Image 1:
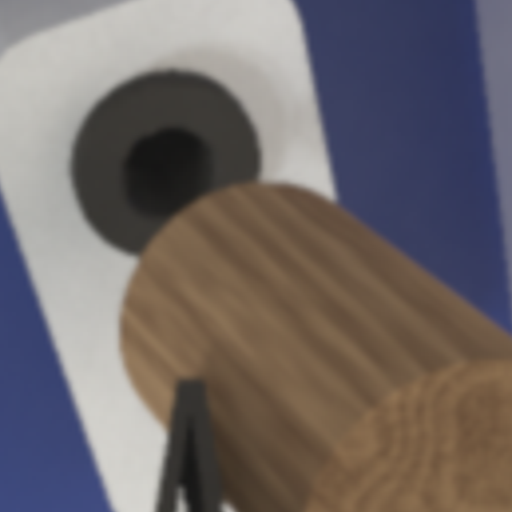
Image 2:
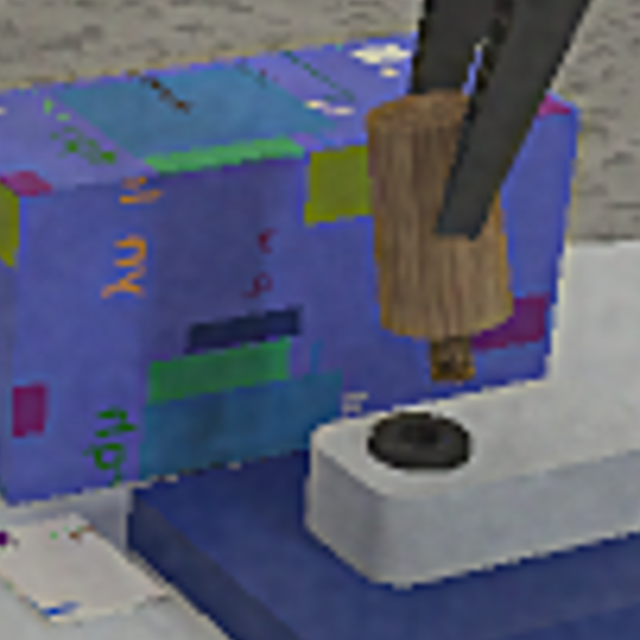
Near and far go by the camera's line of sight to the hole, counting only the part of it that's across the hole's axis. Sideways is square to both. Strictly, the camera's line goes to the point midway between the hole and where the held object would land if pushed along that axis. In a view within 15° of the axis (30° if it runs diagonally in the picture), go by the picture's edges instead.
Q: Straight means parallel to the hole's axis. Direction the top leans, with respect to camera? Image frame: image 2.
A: Away from the camera.
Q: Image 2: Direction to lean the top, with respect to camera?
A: Toward the camera.
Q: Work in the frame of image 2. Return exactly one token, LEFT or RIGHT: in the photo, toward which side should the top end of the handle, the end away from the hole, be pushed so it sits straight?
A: RIGHT
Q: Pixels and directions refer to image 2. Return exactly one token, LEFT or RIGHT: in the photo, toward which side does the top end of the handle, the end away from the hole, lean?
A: LEFT
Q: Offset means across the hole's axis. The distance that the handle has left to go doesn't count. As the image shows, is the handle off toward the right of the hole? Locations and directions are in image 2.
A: Yes
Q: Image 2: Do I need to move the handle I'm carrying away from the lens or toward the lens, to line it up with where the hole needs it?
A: I need to move it toward the lens.
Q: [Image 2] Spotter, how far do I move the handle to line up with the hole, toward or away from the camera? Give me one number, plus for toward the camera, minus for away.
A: +4 mm
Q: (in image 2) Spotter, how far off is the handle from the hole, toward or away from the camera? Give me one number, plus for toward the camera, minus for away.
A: -4 mm
